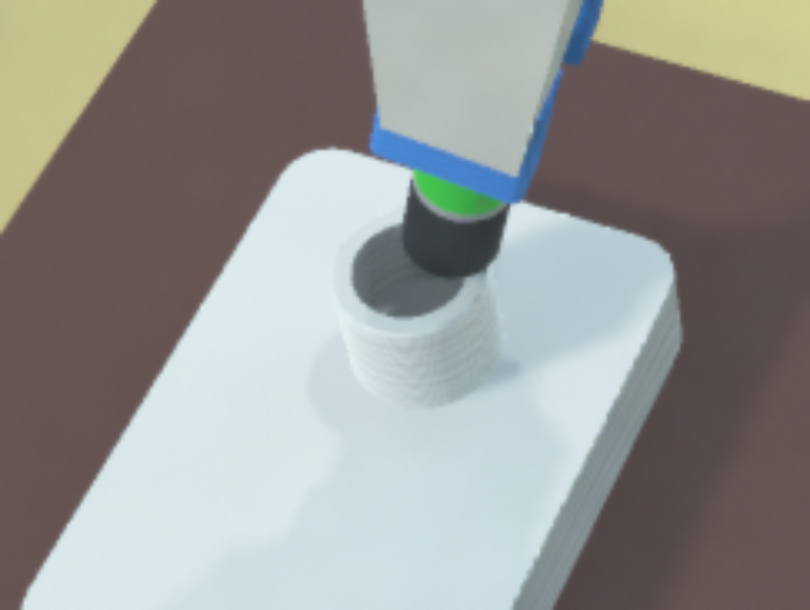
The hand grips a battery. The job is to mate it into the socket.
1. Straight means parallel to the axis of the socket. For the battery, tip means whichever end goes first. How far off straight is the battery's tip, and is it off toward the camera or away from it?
8°, away from the camera
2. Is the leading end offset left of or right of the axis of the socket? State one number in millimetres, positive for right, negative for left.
6.6
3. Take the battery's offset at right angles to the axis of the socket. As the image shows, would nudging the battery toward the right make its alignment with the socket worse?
Yes
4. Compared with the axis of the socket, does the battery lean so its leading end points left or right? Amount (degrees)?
left, 12 deg
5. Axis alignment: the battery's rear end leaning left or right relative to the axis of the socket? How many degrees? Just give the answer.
right, 12 deg
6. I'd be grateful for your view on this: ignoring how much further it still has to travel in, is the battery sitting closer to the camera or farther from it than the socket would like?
farther
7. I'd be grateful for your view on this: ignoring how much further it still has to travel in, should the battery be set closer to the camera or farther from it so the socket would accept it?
closer
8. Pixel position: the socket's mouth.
[410, 269]
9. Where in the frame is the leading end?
[451, 236]
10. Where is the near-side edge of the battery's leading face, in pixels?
[459, 279]
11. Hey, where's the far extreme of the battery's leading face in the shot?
[443, 193]
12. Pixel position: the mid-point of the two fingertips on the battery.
[486, 83]
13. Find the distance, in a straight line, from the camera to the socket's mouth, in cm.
46.0 cm
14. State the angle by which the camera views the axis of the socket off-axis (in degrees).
37 deg
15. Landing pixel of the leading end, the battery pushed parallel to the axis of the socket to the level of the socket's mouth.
[452, 243]
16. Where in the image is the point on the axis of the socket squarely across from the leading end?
[408, 262]
